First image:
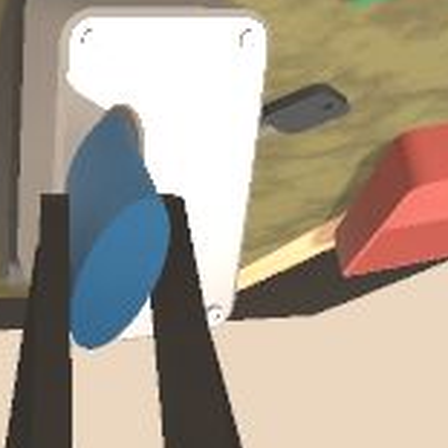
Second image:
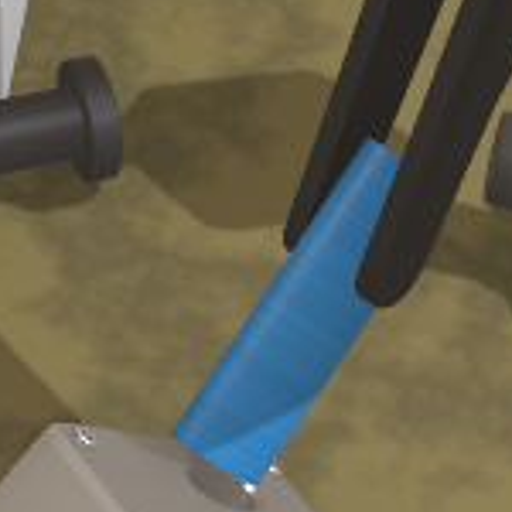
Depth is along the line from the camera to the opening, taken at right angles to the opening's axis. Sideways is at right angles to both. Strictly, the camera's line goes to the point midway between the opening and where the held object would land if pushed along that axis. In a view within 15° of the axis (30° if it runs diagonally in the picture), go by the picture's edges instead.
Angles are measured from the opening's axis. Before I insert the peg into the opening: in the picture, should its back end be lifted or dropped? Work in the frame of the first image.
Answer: Dropped
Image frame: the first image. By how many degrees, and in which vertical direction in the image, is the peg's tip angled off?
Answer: 9° down
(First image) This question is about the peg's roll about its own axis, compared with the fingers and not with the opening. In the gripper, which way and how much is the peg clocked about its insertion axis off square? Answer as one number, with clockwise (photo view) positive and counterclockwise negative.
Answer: 24°
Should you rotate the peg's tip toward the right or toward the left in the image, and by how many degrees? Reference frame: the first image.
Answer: Toward the left, 13°
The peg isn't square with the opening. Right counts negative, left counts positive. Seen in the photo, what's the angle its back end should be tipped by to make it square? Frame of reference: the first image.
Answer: -13°
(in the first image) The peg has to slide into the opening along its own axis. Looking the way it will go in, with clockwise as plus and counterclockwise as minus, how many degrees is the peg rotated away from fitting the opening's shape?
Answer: +23°
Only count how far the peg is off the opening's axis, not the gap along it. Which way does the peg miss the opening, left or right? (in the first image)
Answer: left
